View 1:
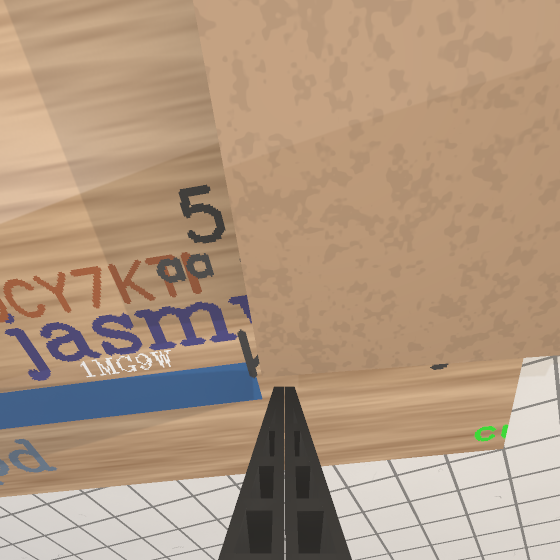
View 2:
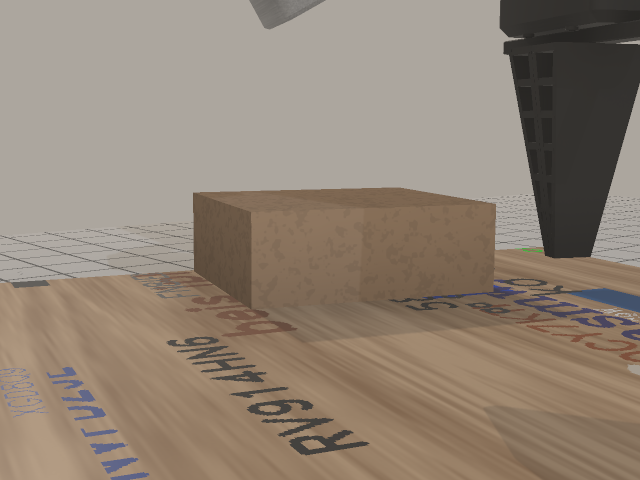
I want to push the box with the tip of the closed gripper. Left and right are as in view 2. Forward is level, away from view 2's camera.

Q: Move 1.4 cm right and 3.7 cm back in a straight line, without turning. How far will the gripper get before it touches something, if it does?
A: All the way
